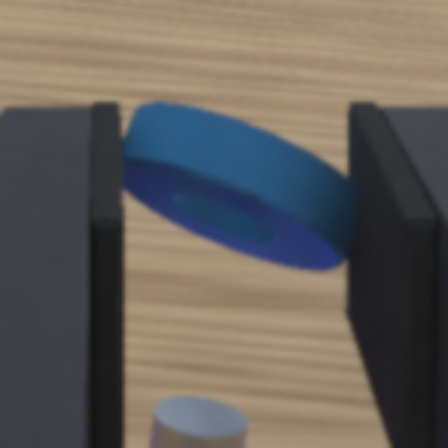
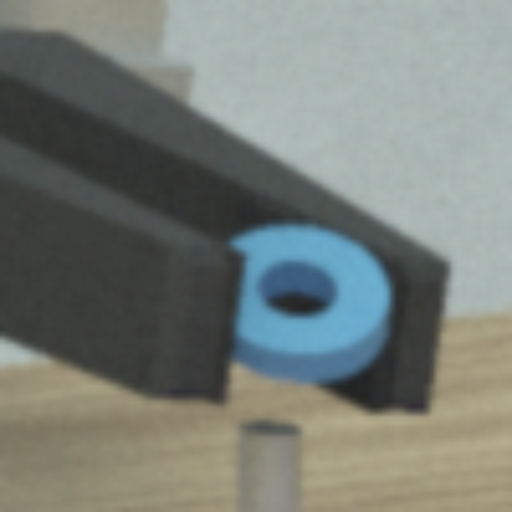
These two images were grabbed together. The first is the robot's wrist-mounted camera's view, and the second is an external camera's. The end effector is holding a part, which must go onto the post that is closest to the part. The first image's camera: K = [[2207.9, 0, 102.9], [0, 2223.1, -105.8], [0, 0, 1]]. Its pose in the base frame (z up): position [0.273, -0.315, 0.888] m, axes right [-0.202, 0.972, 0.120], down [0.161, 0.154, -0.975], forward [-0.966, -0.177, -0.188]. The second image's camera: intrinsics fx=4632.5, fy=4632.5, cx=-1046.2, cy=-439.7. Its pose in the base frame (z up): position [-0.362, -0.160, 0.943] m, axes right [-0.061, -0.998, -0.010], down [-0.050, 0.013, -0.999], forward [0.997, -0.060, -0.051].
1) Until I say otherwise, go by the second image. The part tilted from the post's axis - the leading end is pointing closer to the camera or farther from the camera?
Farther
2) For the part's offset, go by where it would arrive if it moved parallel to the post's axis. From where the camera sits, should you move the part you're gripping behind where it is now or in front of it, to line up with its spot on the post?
Behind
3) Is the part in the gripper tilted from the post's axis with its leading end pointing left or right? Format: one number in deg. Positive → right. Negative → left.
-1
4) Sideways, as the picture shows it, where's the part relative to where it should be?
Too far right
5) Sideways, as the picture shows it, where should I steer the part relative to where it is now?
Further left
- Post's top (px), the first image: [200, 416]
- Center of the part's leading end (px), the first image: [225, 218]
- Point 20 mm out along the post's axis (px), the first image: [237, 149]
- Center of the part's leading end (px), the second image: [296, 320]
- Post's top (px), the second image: [270, 428]
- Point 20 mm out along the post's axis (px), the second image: [271, 244]
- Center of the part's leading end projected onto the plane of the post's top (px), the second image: [296, 440]
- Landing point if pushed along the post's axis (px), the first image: [202, 384]
